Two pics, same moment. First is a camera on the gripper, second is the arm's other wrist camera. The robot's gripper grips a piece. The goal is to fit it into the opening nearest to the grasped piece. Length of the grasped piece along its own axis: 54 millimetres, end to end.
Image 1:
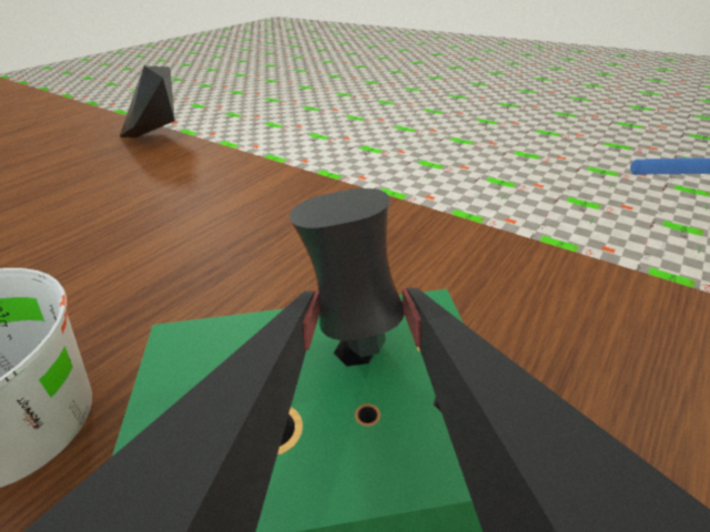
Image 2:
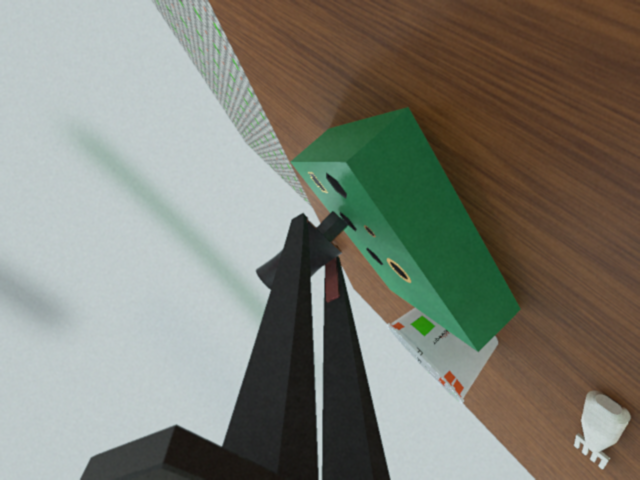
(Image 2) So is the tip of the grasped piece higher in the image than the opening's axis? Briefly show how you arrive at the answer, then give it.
Leading end at [340, 218], opening at [347, 221]
Gap along the axis ≈ 2.1 mm
Pushed straight in, it lands at [343, 215]
Its miss has a component of 7.5 px toward the top of the picture
Scale that way ≈ 1.76 px/mm
Offset = 7.5 / 1.76 = 4.3 mm
Answer: yes
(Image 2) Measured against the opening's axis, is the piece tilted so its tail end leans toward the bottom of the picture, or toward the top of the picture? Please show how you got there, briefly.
Leading end at [340, 218]
20 mm back along its center line: [316, 243]
If it were straight, that would be at [314, 241]
The difference has a component of 2.4 px toward the bottom of the picture
At about 1.77 px/mm, that's 2.4 / 1.77 = 1.4 mm
Its tail end leans asin(1.4 / 20) = 4° that way, so its leading end points toward the top of the picture
Answer: down
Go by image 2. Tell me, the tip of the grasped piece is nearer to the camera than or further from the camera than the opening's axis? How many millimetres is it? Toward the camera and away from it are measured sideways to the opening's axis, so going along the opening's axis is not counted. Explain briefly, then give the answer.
Image 2: leading end at [340, 218], opening at [347, 221]
Image 1: leading end at [367, 344], opening at [355, 350]
Let g be the gap along the axis, d the offset away from image 2's camera, and s the offset downward in image 2
s ≈ -4.3 mm
In image 2 it looks 1.7 mm out along the axis: 0.98 g + 0.2 d = 1.7
In image 1 it looks 1.8 mm out along the axis: 0.66 g + 0.65 d - 0.37 s = 1.8
Solving: g = 2.1 mm, d = -1.8 mm
Answer: 1.8 mm nearer
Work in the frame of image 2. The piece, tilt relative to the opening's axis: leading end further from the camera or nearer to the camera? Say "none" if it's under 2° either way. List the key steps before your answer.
If it were straight, the piece would be seen about 79° from end-on
It's seen about 88° from end-on
Its tail end leans 88 - 79 = 9° further from the camera, so its leading end points nearer to the camera
Answer: nearer
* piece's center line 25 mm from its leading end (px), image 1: [356, 287]
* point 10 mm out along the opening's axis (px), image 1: [354, 330]
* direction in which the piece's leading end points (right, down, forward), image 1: [0.16, 0.83, 0.54]
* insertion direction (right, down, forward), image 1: [0.03, 0.78, 0.62]
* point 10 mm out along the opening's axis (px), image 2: [335, 233]
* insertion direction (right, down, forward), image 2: [0.74, -0.67, 0.09]
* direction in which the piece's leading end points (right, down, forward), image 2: [0.69, -0.72, -0.06]
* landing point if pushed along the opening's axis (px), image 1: [367, 348]
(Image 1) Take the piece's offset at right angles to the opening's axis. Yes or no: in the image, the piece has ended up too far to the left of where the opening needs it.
No
